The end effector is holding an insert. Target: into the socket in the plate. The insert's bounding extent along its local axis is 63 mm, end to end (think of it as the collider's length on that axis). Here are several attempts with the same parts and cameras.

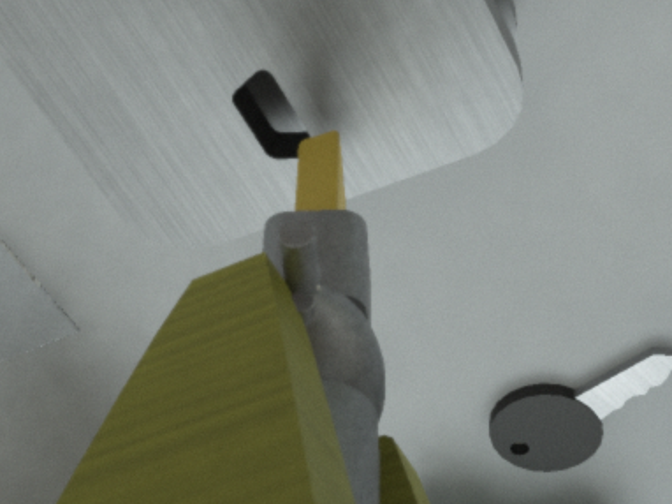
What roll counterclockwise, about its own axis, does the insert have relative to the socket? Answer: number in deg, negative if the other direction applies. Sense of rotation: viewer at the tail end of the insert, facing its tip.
-24
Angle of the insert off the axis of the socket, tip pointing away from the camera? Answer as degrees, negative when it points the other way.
-7
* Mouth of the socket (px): (272, 120)

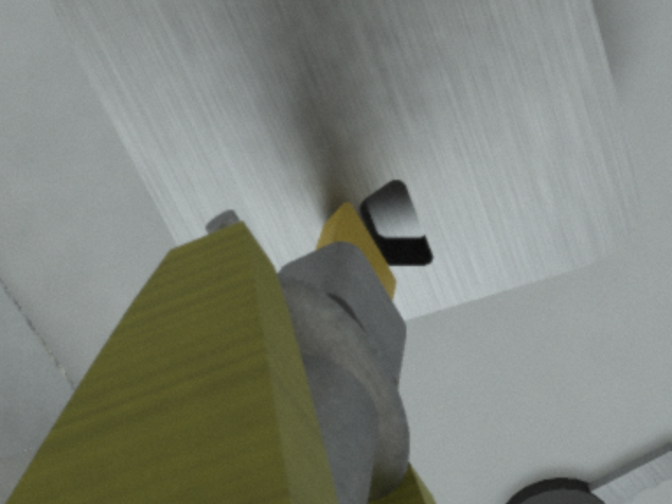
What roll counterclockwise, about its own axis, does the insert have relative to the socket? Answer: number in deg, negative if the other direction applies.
11
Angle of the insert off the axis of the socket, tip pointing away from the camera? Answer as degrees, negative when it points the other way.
12
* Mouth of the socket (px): (395, 228)

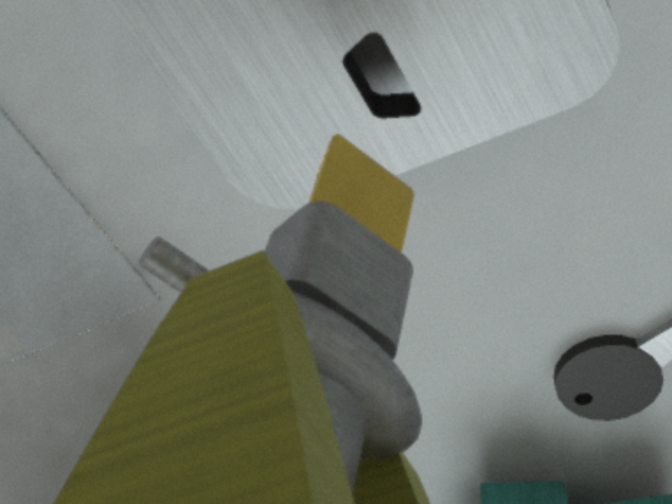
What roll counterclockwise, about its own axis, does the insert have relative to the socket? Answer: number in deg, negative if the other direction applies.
24
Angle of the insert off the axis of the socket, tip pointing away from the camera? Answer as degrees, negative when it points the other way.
-5
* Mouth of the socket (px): (379, 80)

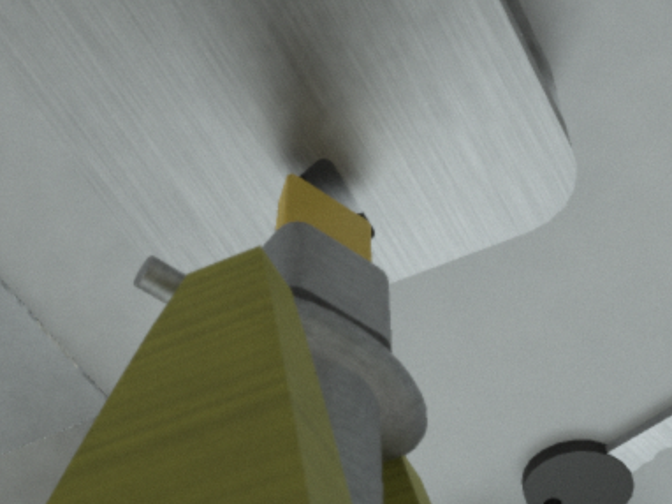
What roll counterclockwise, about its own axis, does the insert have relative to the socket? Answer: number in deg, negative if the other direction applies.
26
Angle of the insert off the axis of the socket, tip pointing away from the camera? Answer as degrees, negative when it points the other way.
4
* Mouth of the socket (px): (331, 206)

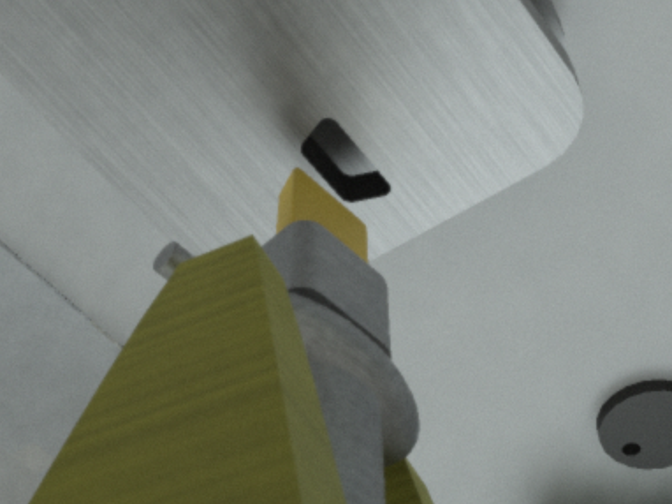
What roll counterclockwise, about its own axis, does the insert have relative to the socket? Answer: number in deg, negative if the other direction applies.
9
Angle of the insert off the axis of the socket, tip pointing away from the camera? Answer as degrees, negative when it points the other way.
3
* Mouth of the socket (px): (342, 165)

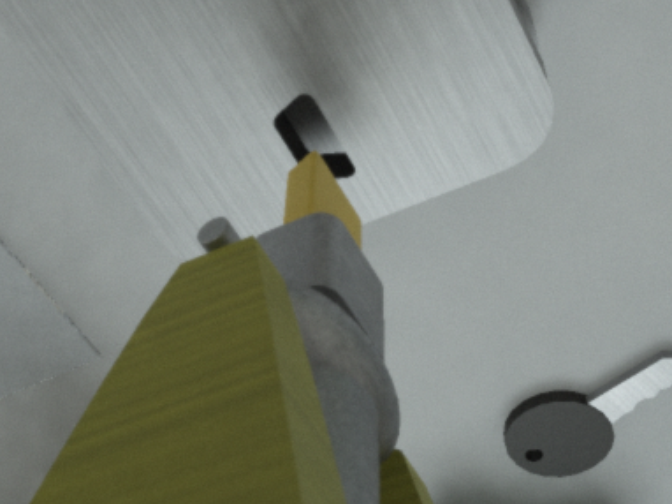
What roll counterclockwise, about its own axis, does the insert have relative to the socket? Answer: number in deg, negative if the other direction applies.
0
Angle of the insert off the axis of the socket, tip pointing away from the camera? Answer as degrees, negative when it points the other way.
-1
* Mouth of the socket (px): (312, 142)

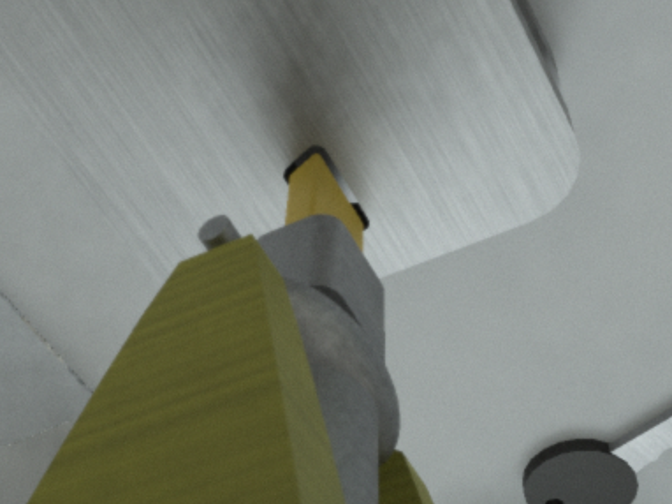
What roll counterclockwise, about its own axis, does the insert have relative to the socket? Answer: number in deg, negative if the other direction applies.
0
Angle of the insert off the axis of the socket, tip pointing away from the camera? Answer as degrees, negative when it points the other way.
0
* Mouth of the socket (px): (324, 195)

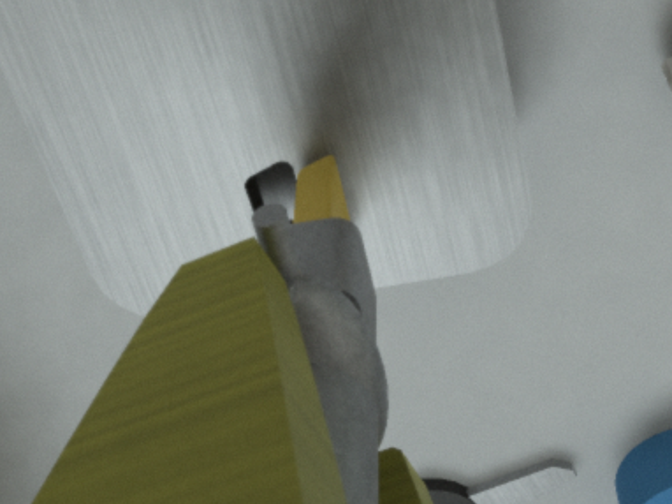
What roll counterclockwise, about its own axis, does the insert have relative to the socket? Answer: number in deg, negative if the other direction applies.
-2
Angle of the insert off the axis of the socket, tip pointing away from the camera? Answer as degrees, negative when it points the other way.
0
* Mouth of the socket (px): (279, 209)
